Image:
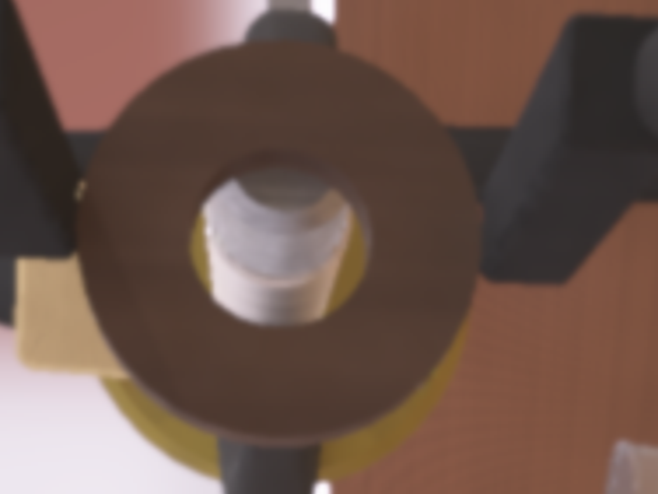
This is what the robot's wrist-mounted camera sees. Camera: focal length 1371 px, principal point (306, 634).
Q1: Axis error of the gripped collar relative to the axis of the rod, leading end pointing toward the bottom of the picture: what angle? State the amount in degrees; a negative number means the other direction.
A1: 7
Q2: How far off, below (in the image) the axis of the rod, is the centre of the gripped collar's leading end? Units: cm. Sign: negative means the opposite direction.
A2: 1.03
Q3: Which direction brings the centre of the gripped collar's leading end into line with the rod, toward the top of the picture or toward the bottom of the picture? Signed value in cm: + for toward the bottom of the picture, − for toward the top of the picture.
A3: -1.03
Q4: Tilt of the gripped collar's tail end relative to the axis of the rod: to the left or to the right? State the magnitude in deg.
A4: 1° right
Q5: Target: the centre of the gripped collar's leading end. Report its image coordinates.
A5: (278, 254)
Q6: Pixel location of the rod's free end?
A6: (285, 151)
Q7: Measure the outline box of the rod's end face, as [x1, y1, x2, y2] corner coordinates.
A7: [227, 92, 343, 211]
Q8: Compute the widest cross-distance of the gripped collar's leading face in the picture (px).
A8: 392
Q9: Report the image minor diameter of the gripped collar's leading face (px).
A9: 380
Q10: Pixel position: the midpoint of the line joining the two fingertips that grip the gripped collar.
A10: (280, 223)
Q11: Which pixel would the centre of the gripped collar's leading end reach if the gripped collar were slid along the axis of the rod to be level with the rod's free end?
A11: (277, 265)
